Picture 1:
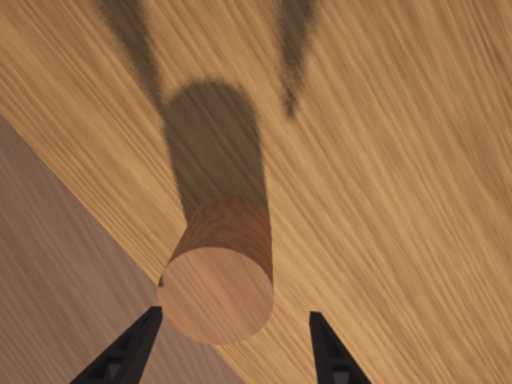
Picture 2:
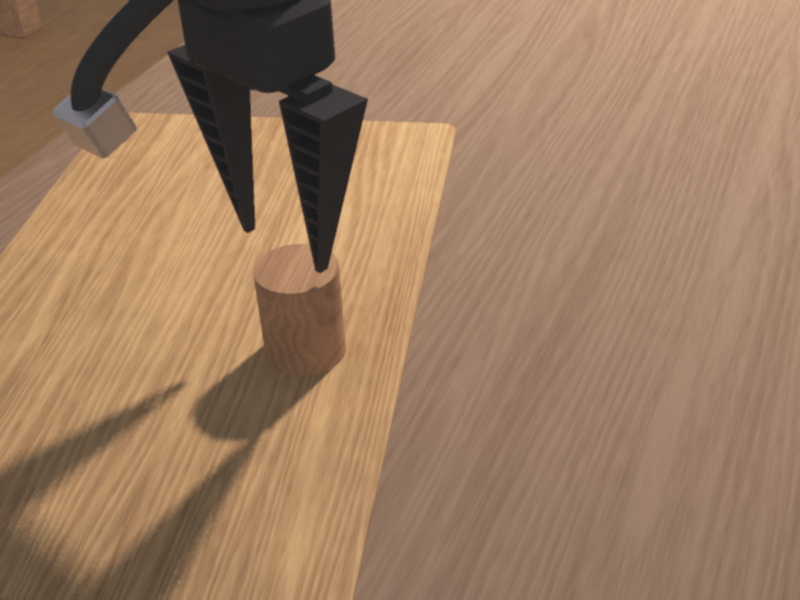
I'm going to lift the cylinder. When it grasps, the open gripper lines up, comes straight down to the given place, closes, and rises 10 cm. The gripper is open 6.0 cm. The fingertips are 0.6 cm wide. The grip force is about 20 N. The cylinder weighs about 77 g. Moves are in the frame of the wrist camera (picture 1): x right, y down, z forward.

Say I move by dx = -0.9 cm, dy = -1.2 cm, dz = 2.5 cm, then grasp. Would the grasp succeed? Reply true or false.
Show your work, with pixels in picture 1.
Open fingertips: (158, 268) and (281, 272)
Their height above the table: 4.5 cm
Way in: clear.
The fingers overlap it by 1.9 cm from their tips.
Width at the pads: 5.0 cm
Once gripped, the pads press on it head-on.
Weight: about 77 g
Center of mass: (224, 260), 0.2 cm horizontally from the middle of where it's gripped
The pads can hold that.
Answer: true

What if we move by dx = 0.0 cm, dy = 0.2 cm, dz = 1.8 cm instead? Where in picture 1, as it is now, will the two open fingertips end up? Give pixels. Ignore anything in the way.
(173, 303) and (302, 307)
